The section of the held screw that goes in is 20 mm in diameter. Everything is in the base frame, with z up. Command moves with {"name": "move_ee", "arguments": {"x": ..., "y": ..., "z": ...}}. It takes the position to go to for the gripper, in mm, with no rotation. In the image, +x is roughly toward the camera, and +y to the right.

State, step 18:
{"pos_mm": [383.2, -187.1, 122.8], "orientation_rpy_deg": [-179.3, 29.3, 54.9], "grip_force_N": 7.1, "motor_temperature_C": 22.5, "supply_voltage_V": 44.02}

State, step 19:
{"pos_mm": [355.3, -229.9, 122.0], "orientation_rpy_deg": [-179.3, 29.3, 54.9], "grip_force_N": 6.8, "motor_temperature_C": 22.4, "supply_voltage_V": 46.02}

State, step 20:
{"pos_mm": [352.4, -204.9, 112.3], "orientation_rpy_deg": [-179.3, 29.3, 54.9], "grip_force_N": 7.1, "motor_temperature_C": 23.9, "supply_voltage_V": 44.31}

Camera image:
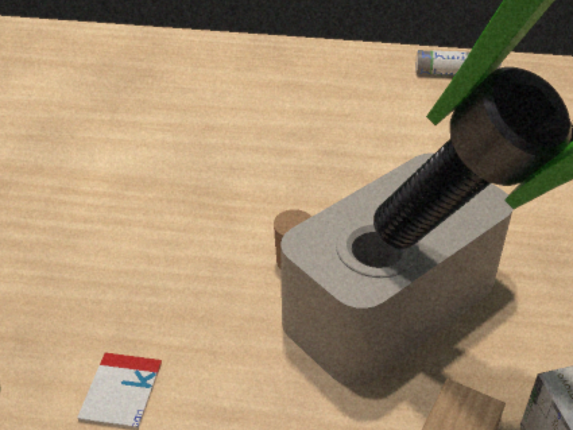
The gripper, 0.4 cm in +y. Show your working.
Now at [352.4, -204.9, 112.3]
Move by [0.0, 4.0, 0.0]
x: 352.4 + 0.0 = 352.4
y: -204.9 + 4.0 = -200.9
z: 112.3 + 0.0 = 112.3
Answer: {"name": "move_ee", "arguments": {"x": 352.4, "y": -200.9, "z": 112.3}}

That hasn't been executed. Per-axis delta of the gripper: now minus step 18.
[-30.8, -17.8, -10.5]

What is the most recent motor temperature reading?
23.9 C
